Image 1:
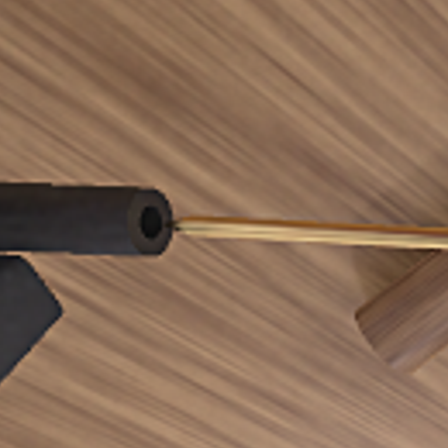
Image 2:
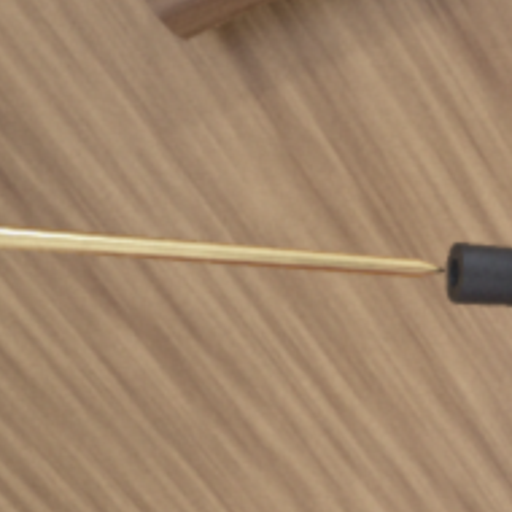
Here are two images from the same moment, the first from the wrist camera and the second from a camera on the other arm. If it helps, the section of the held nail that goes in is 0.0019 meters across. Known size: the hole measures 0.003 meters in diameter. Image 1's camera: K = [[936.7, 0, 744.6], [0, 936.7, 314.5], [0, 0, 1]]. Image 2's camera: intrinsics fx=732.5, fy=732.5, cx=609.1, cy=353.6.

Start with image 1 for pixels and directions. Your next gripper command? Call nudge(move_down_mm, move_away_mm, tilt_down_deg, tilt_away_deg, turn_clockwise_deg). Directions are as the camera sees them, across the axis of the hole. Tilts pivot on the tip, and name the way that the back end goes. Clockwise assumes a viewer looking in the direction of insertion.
nudge(-0.1, -0.1, -1, 0, 0)
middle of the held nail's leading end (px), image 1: (163, 224)
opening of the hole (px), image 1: (151, 222)
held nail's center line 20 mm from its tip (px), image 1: (382, 235)
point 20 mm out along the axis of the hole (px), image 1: (371, 231)
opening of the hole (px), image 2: (454, 272)
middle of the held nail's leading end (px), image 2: (444, 270)
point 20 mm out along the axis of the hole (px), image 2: (233, 256)
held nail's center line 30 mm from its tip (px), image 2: (79, 242)
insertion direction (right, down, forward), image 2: [0.87, 0.02, 0.49]
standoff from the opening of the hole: 1 mm
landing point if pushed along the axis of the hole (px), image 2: (454, 271)
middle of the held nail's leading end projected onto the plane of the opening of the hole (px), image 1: (152, 223)
